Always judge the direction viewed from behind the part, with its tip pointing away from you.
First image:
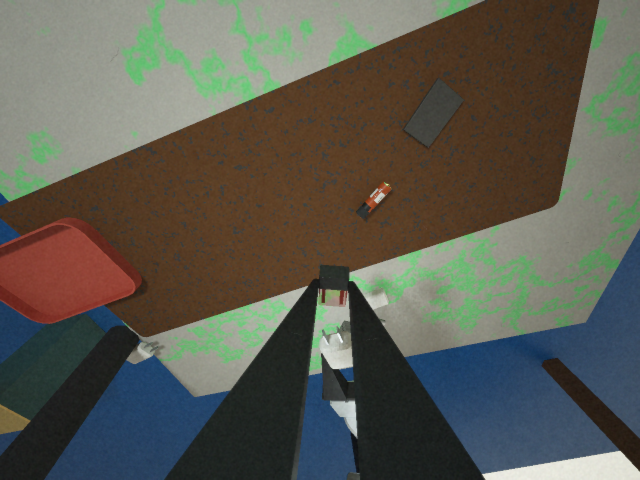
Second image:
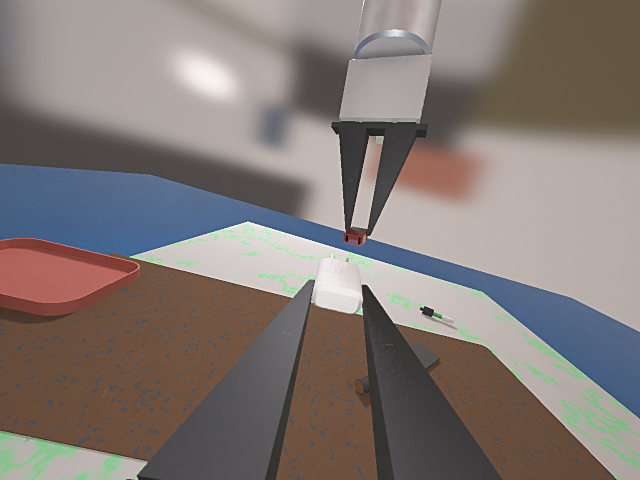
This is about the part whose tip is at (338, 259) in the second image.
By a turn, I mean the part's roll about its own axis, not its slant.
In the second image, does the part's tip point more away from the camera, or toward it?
Away
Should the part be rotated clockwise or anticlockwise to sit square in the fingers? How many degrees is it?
8 degrees anticlockwise
